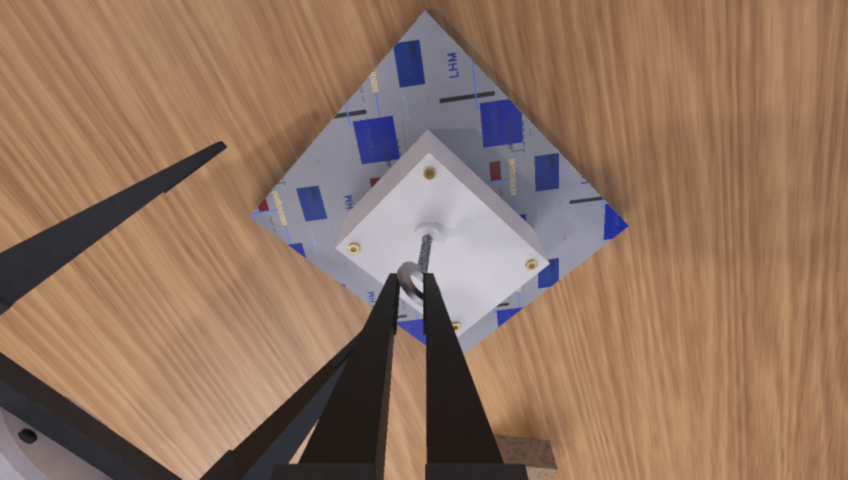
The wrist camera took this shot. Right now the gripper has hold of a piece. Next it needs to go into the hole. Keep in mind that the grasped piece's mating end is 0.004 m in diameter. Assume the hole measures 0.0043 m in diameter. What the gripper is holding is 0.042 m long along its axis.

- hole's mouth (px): (427, 239)
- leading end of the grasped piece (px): (427, 238)
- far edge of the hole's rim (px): (427, 244)
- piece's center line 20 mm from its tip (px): (422, 264)
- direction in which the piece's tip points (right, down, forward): [0.09, -0.47, 0.88]
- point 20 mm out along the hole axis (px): (428, 265)
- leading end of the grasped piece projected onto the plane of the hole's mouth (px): (427, 236)
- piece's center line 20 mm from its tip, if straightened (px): (428, 265)
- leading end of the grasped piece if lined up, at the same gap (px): (427, 241)

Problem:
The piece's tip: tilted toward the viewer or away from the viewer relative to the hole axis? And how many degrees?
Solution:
1 degree away

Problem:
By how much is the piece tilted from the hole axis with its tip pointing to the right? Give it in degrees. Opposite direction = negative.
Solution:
5

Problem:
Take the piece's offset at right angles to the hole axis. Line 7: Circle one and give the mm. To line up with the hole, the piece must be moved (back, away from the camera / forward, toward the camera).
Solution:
Back, away from the camera, 1.2 mm
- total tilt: 5 degrees
